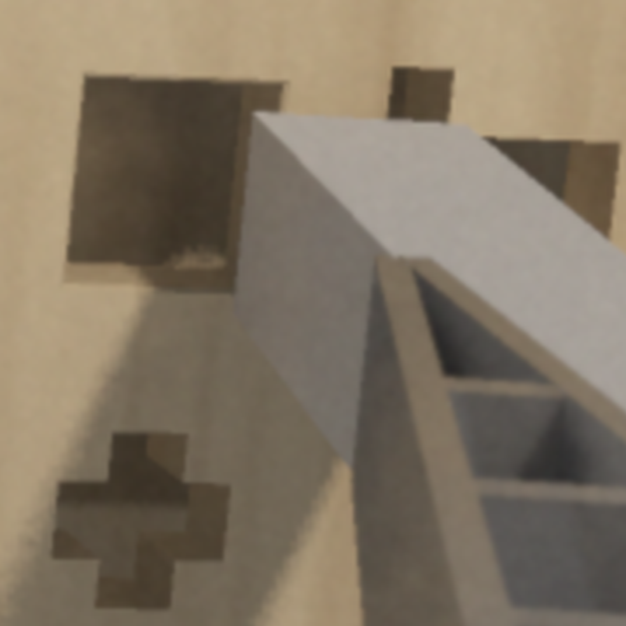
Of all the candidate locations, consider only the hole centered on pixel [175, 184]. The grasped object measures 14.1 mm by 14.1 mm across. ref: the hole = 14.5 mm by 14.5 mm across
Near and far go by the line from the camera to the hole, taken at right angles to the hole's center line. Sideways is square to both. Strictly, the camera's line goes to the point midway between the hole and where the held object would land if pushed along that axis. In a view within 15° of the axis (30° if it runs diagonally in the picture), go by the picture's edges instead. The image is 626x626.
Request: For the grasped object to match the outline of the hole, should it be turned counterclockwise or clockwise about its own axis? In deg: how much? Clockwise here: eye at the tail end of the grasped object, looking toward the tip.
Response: Clockwise, 1°

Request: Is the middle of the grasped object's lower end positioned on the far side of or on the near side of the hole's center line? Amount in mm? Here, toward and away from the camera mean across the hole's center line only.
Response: Far side, 10.0 mm

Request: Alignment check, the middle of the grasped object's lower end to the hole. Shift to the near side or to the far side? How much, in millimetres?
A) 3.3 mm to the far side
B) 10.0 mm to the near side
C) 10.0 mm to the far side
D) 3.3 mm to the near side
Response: B

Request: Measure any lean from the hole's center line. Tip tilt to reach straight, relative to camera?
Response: 10° toward the camera.

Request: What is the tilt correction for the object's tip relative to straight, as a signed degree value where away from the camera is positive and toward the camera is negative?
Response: -10°

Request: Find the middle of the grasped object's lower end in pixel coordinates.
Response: (348, 219)

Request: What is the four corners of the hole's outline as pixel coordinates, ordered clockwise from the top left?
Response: (85, 76), (285, 85), (263, 291), (65, 284)

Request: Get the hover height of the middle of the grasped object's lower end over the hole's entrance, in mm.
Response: 4.6 mm

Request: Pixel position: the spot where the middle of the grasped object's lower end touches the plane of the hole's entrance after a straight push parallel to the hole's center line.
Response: (316, 203)

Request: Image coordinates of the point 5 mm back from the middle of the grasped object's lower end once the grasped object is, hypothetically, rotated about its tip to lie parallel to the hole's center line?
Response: (384, 237)
